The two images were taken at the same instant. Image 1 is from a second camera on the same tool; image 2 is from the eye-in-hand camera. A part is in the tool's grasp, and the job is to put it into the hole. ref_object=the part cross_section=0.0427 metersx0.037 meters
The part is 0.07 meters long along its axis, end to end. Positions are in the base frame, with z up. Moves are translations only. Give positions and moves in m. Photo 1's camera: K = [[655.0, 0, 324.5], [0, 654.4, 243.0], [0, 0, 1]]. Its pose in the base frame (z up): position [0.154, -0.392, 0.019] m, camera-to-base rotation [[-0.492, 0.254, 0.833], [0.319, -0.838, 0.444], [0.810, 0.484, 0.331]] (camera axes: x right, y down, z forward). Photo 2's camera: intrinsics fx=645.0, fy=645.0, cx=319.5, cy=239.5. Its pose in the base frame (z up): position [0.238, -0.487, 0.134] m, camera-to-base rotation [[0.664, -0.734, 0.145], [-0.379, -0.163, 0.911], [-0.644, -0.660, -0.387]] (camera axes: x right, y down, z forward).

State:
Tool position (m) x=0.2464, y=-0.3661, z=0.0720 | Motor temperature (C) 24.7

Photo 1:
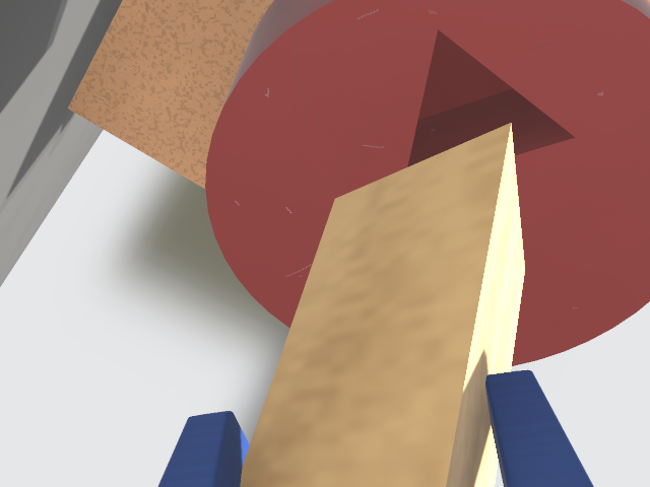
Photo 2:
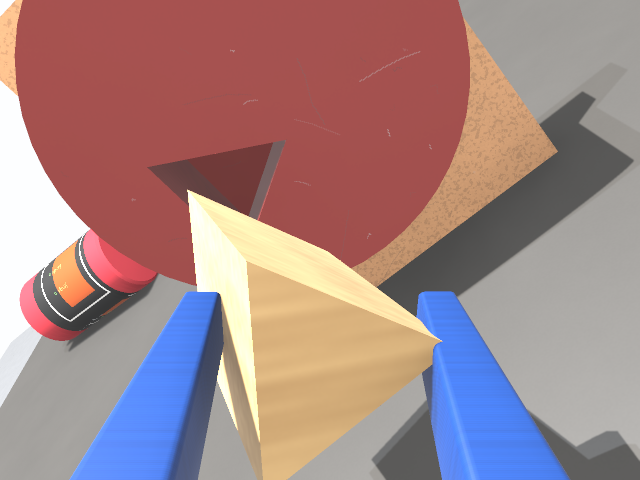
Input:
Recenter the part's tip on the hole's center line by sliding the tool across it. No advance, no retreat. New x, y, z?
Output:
x=0.2460, y=-0.3659, z=0.0801
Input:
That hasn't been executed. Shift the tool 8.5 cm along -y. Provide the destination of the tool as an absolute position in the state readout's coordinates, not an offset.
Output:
x=0.2464, y=-0.4511, z=0.0720
